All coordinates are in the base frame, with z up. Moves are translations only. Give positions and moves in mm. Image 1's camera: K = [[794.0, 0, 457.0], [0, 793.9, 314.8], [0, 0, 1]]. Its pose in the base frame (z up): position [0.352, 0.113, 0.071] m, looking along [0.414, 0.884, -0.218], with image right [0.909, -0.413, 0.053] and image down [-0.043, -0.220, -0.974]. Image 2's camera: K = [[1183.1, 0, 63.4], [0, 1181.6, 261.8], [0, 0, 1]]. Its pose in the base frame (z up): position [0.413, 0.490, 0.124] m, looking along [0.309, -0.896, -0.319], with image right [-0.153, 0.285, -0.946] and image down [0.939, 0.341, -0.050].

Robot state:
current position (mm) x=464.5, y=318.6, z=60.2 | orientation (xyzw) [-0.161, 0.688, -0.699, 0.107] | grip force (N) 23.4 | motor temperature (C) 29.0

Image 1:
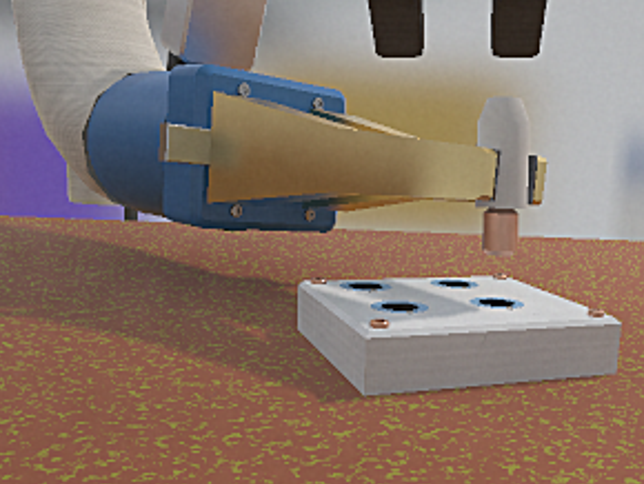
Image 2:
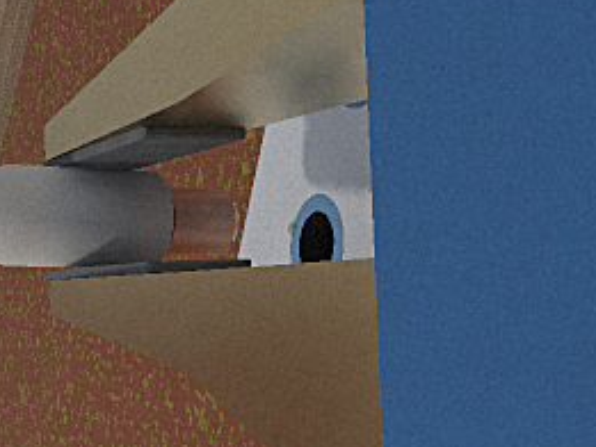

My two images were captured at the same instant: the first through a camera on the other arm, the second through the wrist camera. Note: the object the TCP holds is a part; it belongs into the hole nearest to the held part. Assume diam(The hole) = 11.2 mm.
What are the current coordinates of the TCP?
x=464.5, y=318.6, z=60.2
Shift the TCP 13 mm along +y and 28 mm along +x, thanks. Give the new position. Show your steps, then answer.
Now at x=464.5, y=318.6, z=60.2
Move by x=28.0, y=13.0, z=0.0
x: 464.5 + 28.0 = 492.5
y: 318.6 + 13.0 = 331.6
z: 60.2 + 0.0 = 60.2
So: x=492.5, y=331.6, z=60.2
